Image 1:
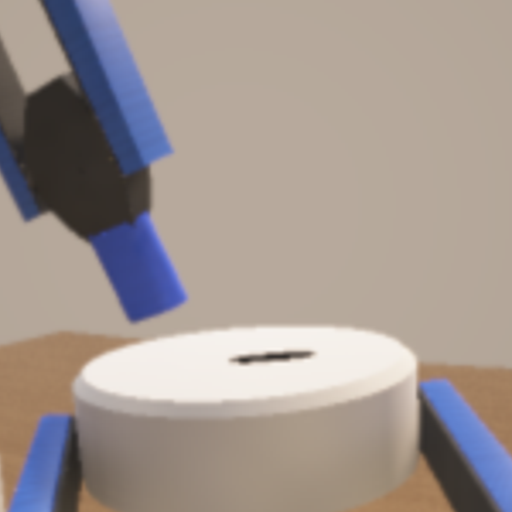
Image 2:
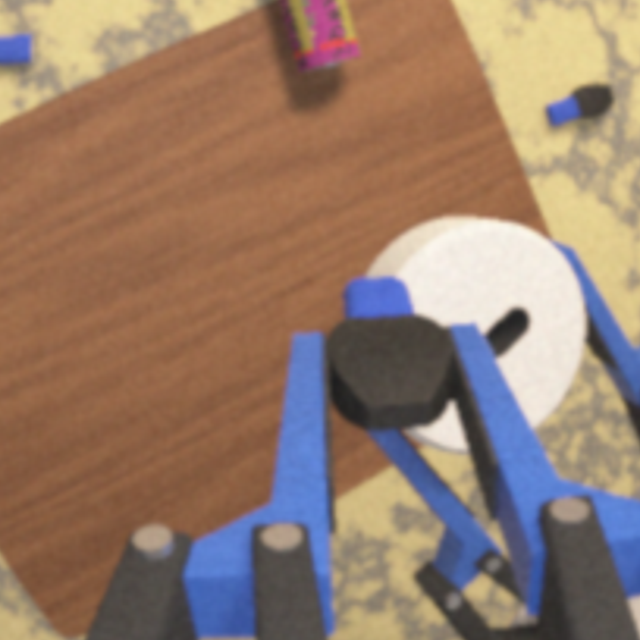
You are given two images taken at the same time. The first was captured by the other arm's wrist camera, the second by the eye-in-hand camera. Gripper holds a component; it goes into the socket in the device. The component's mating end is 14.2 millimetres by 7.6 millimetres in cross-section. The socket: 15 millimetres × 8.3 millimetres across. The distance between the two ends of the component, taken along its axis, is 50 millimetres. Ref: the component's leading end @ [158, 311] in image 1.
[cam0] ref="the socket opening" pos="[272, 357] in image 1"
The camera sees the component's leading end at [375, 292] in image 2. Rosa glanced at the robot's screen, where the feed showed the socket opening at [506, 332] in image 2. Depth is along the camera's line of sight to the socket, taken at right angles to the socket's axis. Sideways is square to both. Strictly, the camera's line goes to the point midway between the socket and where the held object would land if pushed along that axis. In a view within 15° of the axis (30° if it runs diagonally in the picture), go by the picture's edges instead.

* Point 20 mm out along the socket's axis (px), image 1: [264, 237]
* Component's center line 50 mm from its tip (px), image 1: [50, 83]
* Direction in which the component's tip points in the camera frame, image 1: [0.42, 0.90, 0.08]
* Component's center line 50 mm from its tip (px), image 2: [398, 416]
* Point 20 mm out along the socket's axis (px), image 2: [551, 349]
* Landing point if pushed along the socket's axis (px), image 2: [368, 289]
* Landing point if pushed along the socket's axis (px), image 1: [160, 332]
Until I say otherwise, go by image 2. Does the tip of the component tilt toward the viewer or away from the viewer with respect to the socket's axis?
Away
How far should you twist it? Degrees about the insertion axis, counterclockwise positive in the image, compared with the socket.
+34
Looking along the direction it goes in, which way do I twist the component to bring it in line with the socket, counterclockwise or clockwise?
Twist it 34° counterclockwise.
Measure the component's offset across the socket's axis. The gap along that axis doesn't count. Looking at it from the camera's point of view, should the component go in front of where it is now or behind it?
behind
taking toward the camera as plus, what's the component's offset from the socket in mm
+36.7 mm
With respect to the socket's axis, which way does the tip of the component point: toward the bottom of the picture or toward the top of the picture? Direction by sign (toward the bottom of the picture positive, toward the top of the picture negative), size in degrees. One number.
-19
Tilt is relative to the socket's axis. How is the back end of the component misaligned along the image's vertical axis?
Tilted down
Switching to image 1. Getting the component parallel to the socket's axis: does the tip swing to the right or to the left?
Left
